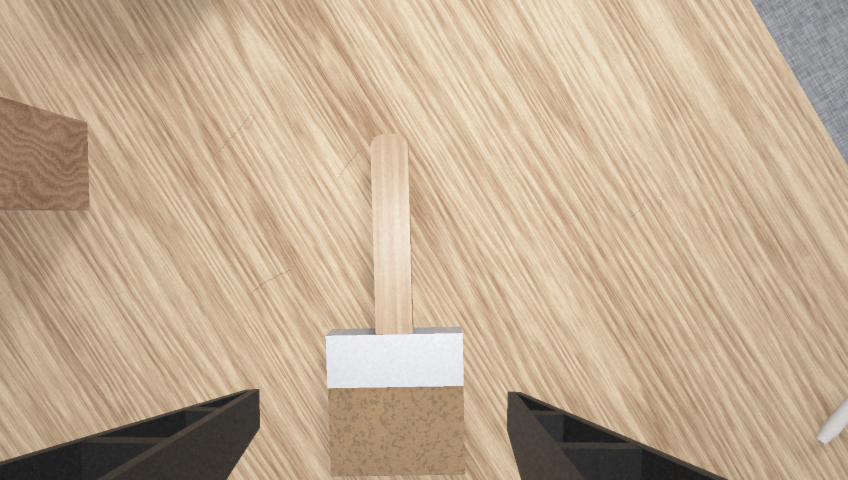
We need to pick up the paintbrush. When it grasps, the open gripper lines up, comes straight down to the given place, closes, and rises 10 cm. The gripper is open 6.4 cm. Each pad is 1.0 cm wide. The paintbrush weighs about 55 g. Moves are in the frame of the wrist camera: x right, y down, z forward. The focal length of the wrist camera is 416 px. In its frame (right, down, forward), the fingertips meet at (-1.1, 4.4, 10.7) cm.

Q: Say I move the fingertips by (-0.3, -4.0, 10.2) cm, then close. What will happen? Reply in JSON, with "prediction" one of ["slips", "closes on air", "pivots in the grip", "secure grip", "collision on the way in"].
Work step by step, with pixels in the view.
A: Open fingertips: (333, 246) and (460, 247)
Their height above the table: 0.5 cm
Way in: clear.
The fingers overlap it by 0.7 cm from their tips.
Width at the pads: 1.7 cm
Once gripped, the pads press on it head-on.
Weight: about 55 g
Center of mass: (395, 347), 5.1 cm horizontally from the middle of where it's gripped
The pads can hold that.
Answer: {"prediction": "secure grip"}

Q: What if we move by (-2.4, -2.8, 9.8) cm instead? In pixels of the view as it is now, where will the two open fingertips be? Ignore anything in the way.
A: (288, 272) and (418, 273)

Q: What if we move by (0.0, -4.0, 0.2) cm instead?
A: (262, 254) and (505, 255)

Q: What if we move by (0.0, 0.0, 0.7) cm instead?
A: (269, 398) and (502, 401)

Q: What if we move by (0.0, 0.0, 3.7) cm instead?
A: (301, 365) and (485, 367)

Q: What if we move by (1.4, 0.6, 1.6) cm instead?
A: (327, 407) and (542, 410)

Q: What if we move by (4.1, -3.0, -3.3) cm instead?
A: (413, 316) and (775, 319)

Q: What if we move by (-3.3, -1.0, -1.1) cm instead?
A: (97, 386) and (372, 389)
